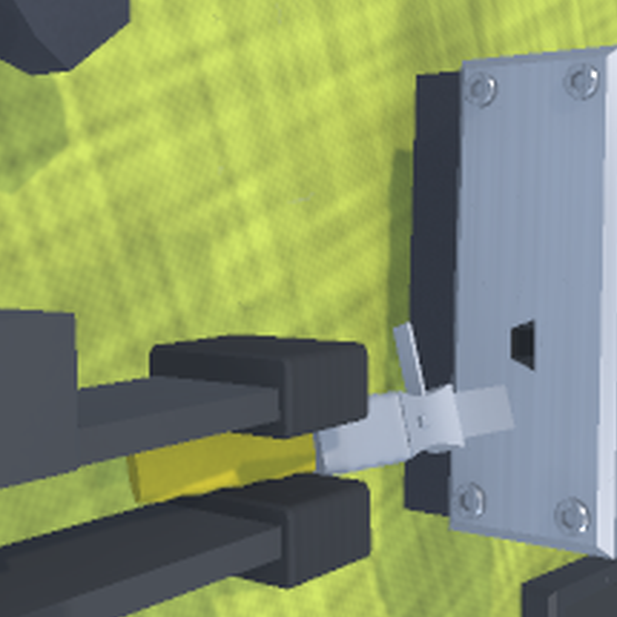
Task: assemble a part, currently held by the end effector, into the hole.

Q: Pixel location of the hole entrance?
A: x=522, y=344
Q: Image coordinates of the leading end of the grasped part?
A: x=502, y=408
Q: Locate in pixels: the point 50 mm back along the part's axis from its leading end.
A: x=207, y=459
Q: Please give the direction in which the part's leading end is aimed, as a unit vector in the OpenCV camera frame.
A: [0.73, -0.01, 0.69]
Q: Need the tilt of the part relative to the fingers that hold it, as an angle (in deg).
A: 11 degrees
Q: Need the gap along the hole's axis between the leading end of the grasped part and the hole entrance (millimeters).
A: 8.7 mm
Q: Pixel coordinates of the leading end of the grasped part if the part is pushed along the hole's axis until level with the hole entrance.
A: x=532, y=404
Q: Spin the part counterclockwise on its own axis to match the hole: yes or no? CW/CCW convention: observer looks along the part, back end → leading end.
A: No
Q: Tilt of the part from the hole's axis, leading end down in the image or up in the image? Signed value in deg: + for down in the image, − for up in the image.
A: -2
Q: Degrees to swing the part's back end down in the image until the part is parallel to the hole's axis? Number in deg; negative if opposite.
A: -2
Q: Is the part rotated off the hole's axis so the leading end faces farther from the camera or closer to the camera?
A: Closer
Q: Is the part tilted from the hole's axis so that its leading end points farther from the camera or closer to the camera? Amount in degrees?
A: Closer, 11 degrees
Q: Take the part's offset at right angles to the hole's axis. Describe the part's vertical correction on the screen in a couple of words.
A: Move it up
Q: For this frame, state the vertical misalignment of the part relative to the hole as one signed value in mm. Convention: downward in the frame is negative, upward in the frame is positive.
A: -9.0 mm
